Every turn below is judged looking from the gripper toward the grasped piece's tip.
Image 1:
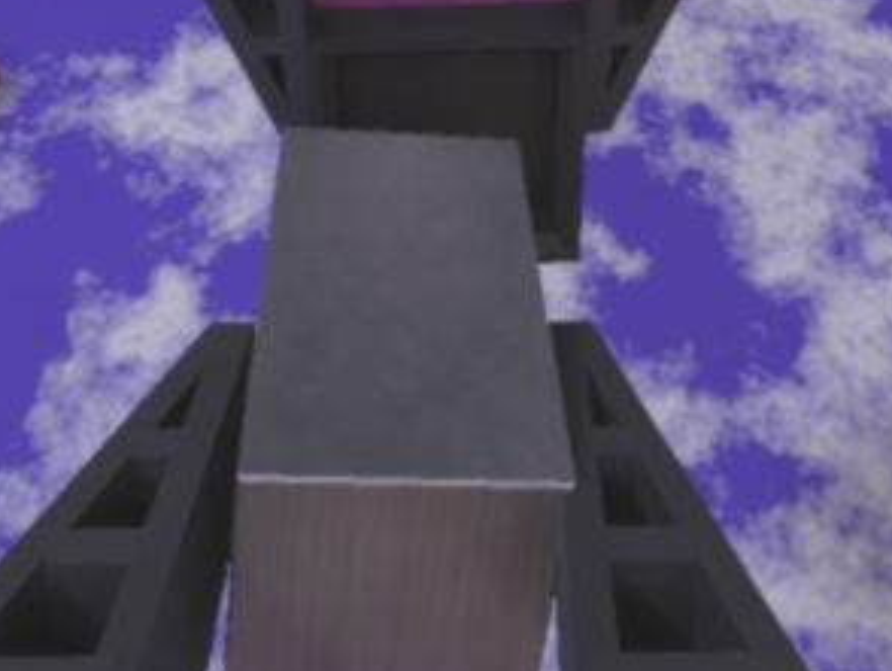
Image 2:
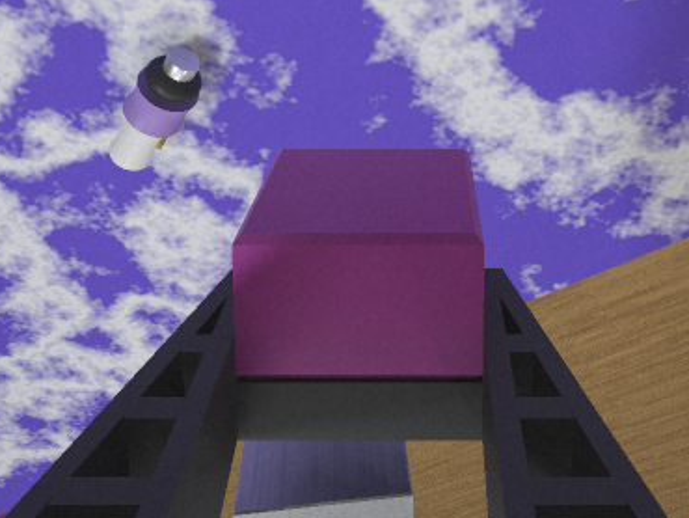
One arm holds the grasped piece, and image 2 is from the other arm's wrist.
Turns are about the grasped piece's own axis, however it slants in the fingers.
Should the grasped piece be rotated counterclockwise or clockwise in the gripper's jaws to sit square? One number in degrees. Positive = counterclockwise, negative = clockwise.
7

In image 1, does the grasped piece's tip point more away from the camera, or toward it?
Away
